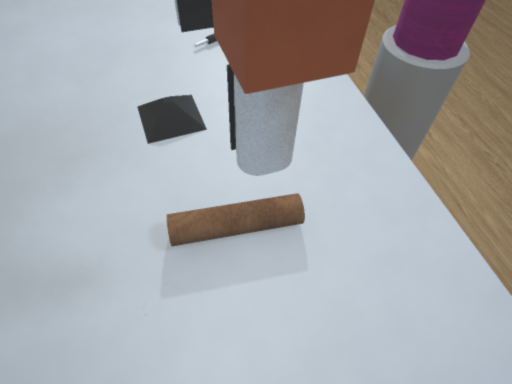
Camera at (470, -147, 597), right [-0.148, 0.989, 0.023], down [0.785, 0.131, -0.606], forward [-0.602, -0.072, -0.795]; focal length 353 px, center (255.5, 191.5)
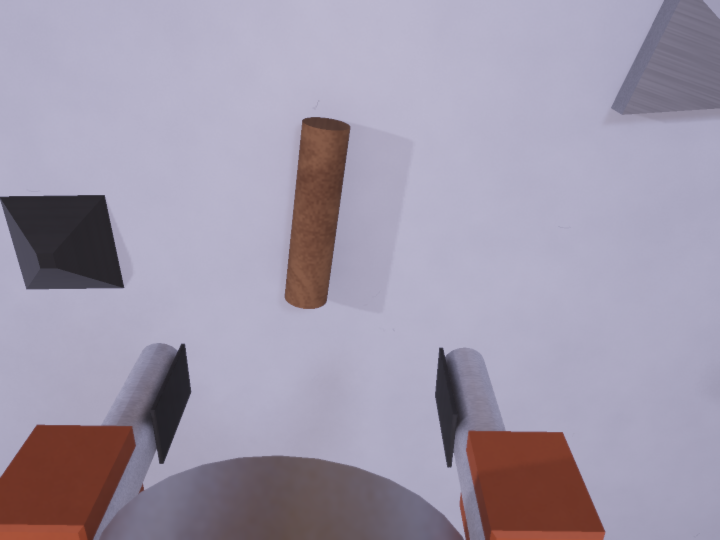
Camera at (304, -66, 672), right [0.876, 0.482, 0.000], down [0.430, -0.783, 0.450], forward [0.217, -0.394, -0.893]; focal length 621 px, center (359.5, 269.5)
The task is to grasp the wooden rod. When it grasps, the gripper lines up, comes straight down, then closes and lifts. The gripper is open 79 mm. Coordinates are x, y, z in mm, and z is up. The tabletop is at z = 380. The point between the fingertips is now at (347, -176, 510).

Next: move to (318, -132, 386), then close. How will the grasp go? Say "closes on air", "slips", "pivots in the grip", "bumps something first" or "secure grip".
secure grip

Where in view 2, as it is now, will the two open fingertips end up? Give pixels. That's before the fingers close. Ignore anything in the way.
(232, 113) and (404, 116)

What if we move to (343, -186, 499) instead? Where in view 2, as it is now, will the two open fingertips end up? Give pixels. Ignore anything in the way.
(173, 365) and (407, 369)

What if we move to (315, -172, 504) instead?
(102, 307) and (354, 311)

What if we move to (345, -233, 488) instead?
(141, 438) and (347, 441)

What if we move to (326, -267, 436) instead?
(113, 395) and (279, 397)

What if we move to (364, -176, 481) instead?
(251, 339) and (467, 342)

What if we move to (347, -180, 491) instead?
(197, 344) and (424, 348)

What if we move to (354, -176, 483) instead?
(224, 331) and (444, 335)

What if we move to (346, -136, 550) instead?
(206, 345) and (541, 350)
